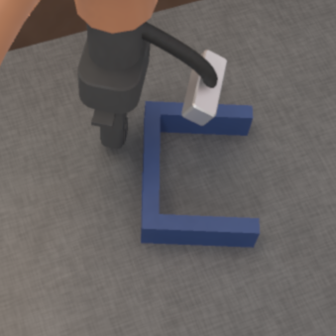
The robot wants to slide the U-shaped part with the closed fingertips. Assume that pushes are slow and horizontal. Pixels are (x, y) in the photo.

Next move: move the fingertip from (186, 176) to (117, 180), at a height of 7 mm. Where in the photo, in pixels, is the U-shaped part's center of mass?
(182, 171)

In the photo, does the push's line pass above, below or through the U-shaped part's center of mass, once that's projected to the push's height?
Through it

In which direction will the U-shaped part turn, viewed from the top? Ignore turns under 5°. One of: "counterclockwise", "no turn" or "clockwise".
no turn
